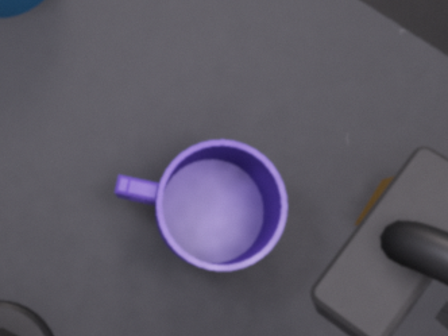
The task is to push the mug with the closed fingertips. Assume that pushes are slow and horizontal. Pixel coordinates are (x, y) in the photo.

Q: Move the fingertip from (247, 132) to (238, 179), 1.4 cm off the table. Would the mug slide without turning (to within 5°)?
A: No
